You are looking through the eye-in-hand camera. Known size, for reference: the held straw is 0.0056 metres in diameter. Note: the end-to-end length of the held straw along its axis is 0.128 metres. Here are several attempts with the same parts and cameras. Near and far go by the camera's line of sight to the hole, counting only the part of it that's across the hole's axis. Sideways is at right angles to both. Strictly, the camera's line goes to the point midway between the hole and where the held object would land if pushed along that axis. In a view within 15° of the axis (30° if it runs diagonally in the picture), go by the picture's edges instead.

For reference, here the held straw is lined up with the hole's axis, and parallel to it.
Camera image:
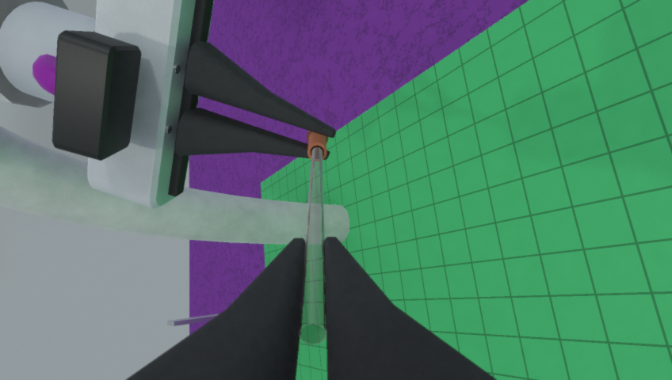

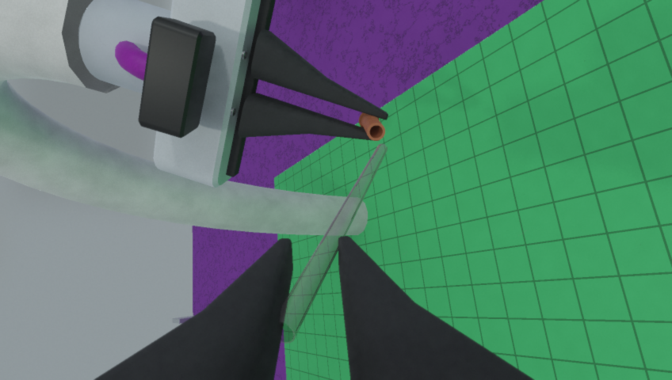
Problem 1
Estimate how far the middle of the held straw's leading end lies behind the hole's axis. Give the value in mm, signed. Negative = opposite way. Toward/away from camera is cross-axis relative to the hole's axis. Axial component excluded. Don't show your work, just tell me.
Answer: +3.2
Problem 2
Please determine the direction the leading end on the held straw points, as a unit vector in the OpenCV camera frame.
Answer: [0.27, -0.39, 0.88]

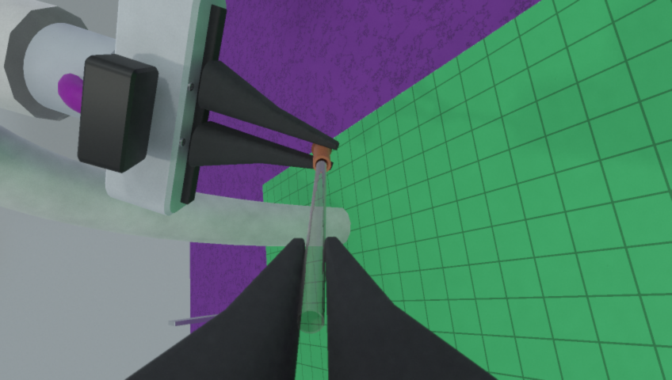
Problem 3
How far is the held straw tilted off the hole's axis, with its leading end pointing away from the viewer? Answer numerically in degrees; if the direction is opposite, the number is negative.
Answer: +5
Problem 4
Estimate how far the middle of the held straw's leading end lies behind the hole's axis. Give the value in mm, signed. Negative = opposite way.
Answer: -2.9
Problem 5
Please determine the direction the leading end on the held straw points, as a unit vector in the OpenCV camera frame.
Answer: [-0.02, -0.30, 0.95]
